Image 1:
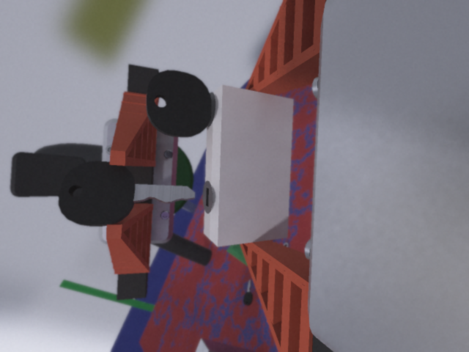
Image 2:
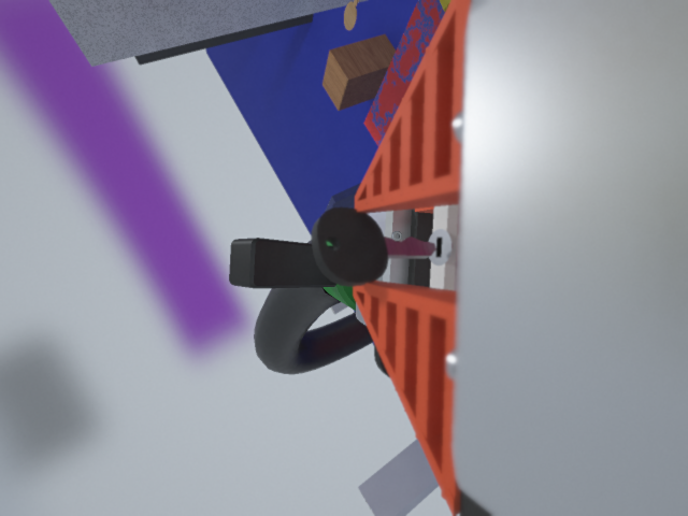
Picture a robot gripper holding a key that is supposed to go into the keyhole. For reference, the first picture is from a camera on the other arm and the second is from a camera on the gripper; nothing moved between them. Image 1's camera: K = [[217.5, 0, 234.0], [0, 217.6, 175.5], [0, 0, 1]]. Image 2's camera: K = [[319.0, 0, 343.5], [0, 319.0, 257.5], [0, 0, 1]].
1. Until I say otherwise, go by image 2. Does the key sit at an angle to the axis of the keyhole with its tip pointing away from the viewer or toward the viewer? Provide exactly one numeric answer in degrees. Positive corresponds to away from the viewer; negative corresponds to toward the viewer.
10
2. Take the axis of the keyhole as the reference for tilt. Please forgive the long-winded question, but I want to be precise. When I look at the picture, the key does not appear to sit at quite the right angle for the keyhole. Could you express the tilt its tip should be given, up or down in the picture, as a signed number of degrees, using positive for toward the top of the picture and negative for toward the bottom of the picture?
-2°
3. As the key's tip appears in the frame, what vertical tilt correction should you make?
Tip tilted down
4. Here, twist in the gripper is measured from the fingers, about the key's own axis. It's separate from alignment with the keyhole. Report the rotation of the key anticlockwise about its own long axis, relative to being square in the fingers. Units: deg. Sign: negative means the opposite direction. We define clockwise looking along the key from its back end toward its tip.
22
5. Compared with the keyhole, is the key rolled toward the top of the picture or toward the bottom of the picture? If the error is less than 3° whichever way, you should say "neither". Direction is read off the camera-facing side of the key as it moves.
Up
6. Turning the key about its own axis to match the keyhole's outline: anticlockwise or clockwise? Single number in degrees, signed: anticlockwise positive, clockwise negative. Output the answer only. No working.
-22
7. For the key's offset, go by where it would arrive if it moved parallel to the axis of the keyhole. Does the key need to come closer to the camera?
No.
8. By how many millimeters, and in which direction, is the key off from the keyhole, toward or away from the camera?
2.3 mm toward the camera
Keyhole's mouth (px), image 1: (207, 197)
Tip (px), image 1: (194, 195)
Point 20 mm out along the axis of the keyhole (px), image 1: (150, 198)
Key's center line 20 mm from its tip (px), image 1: (137, 194)
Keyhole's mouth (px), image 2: (439, 247)
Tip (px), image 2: (432, 247)
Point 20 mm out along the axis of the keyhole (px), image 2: (387, 244)
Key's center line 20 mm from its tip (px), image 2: (384, 246)
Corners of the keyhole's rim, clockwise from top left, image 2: (436, 237), (442, 237), (441, 257), (435, 257)
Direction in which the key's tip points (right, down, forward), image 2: [0.85, 0.00, 0.52]
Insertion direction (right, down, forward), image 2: [0.93, 0.04, 0.37]
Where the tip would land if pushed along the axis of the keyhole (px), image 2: (443, 248)
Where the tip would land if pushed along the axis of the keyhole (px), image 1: (205, 195)
